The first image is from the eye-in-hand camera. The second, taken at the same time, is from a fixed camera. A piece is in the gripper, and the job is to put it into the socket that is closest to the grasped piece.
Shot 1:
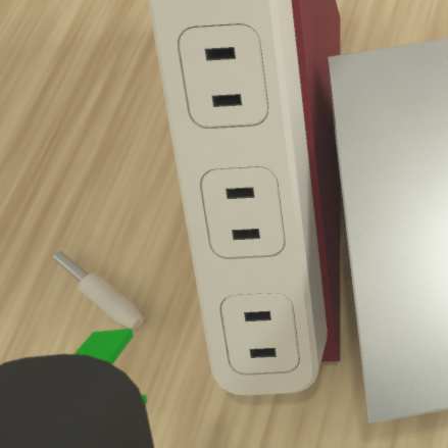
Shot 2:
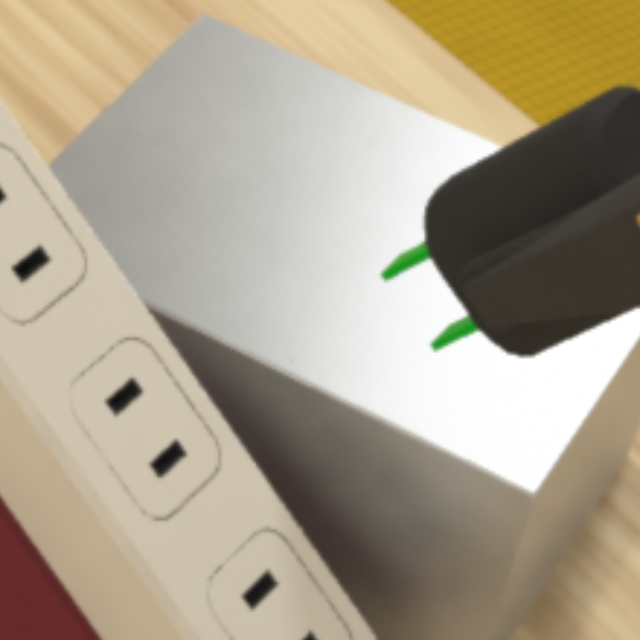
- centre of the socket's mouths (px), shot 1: (243, 213)
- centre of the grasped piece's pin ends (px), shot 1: (121, 366)
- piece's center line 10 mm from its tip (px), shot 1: (92, 408)
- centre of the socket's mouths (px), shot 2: (146, 427)
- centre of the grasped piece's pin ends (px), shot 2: (415, 303)
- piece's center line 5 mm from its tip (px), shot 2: (439, 292)
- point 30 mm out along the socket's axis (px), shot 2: (257, 375)
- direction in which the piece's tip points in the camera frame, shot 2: [-0.61, 0.37, 0.70]
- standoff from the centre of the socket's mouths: 67.9 mm
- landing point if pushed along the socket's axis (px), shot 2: (147, 430)
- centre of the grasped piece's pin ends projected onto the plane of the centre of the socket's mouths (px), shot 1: (242, 215)

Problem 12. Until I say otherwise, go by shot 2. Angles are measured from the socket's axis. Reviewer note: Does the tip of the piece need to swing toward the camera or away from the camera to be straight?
The tip needs to swing 4° away from the camera.

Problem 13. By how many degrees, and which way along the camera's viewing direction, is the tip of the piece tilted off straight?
4° toward the camera

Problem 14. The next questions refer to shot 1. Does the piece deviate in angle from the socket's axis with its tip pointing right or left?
left

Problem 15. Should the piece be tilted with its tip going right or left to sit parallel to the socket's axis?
right
